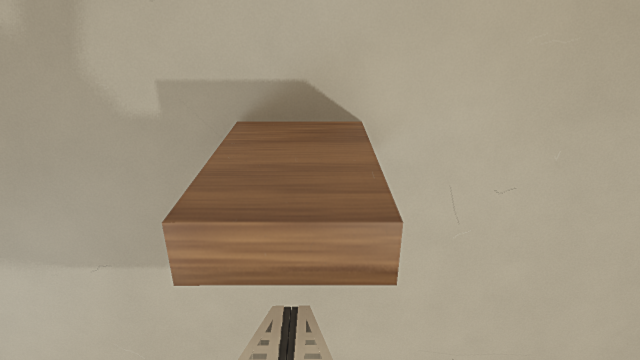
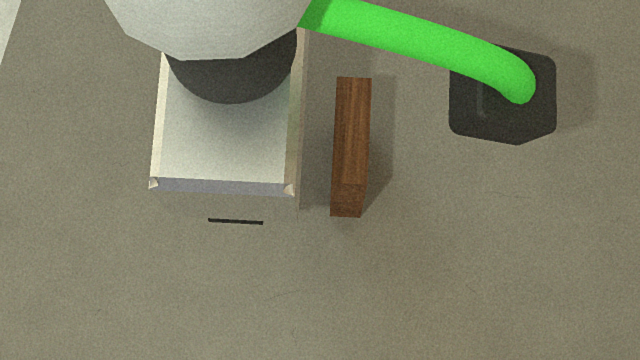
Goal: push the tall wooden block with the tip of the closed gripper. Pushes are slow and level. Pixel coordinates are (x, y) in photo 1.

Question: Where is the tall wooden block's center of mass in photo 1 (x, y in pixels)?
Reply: (294, 180)
